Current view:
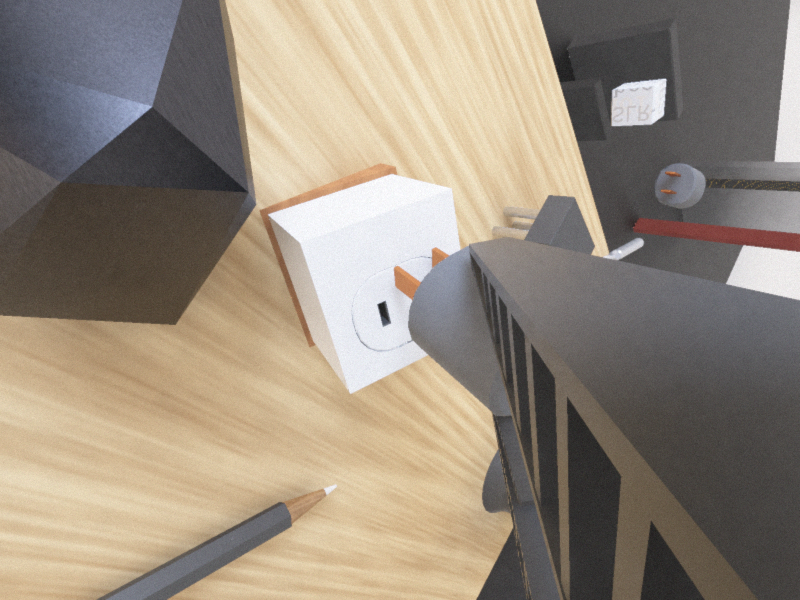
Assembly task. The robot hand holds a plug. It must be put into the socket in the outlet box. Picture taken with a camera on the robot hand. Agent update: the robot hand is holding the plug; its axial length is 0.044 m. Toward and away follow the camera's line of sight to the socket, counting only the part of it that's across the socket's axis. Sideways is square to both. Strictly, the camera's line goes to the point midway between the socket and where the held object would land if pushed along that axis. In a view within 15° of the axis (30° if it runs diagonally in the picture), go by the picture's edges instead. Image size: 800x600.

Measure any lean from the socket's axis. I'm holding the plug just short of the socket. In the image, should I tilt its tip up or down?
Down

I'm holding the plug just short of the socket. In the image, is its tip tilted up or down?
Up

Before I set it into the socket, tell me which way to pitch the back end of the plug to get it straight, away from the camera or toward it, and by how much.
Toward the camera by 14°

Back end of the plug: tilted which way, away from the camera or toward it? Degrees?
Away from the camera, 14°

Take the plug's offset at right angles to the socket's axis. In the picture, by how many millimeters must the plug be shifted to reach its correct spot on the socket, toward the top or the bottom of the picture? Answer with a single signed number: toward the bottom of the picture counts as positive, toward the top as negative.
+11 mm
